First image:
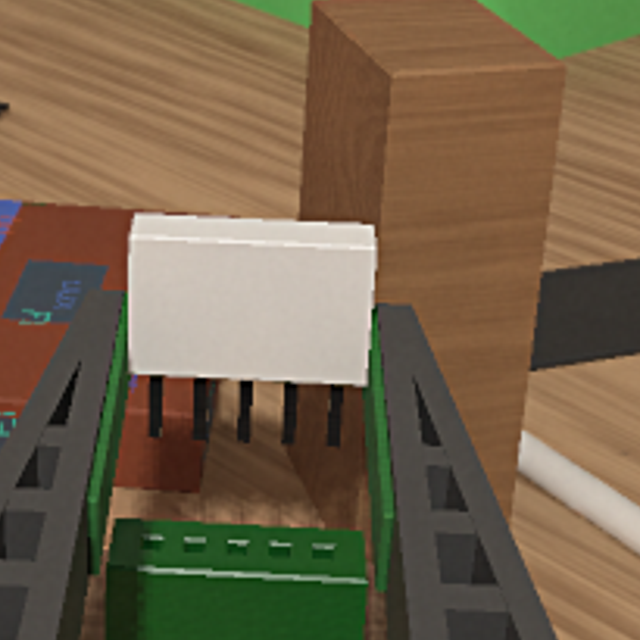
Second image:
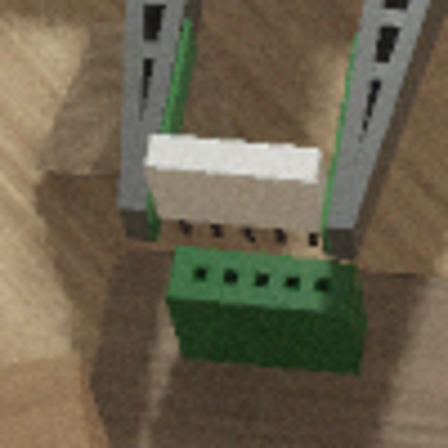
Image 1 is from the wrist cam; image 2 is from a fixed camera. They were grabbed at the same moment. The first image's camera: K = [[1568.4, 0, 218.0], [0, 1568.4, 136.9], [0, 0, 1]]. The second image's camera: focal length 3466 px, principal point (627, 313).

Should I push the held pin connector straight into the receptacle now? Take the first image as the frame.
Yes. It's lined up and straight, so slide it straight in.
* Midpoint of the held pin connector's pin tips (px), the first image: (243, 438)
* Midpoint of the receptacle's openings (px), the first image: (237, 547)
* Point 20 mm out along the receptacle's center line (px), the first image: (244, 401)
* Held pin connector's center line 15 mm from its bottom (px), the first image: (249, 323)
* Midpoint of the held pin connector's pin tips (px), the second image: (250, 236)
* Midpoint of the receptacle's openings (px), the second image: (261, 279)
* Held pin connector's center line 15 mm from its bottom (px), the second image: (240, 192)
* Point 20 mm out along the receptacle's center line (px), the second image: (248, 223)
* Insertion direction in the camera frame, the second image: [0.01, 0.44, 0.90]
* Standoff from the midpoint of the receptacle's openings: 15.1 mm
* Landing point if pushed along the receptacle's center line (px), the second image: (260, 278)
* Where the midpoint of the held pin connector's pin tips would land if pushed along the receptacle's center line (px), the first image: (238, 548)
